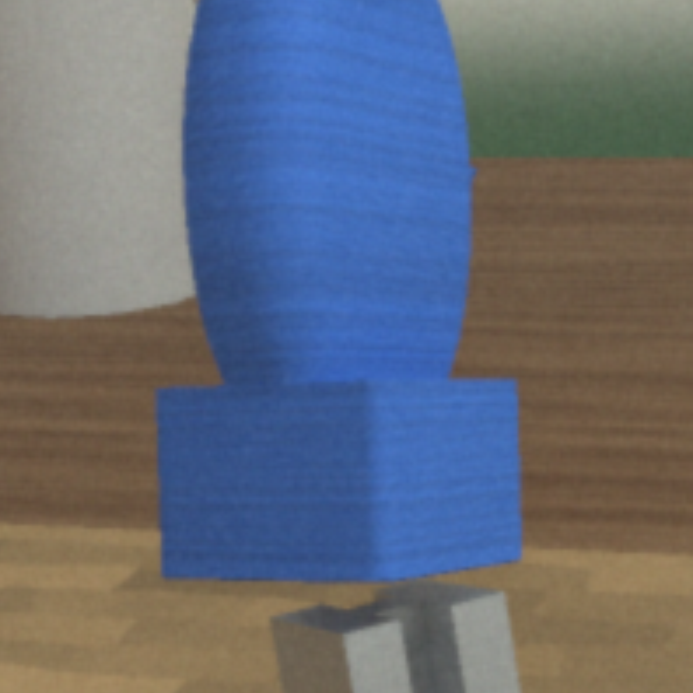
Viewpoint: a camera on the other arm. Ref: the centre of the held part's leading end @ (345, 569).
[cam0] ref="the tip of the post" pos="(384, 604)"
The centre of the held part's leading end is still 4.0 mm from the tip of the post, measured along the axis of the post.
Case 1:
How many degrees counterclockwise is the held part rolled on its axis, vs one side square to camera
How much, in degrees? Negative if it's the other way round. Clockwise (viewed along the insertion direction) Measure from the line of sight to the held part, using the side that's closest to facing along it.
-34

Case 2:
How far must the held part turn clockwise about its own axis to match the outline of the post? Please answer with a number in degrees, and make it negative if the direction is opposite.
31

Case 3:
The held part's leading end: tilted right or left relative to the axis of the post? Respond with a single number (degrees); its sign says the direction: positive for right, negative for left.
-8

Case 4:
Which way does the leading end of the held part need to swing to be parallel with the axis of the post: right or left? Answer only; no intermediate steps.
Right

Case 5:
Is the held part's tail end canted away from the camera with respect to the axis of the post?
Yes

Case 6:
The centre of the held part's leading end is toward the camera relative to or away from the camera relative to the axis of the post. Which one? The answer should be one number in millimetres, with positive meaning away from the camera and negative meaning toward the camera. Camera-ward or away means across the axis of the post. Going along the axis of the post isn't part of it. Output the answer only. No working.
0.6

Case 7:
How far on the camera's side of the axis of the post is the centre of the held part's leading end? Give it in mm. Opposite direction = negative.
-0.6

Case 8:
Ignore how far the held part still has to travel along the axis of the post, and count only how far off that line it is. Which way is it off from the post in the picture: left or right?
Left

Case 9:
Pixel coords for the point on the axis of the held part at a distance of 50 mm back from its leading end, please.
(330, 58)

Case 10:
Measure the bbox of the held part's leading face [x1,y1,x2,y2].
[153, 556, 529, 583]

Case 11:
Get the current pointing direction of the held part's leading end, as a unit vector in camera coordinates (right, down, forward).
[0.03, 1.00, 0.02]

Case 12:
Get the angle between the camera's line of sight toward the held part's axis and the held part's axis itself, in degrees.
86°

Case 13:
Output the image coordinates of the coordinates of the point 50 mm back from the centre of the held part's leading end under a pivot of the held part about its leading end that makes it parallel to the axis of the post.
(258, 59)
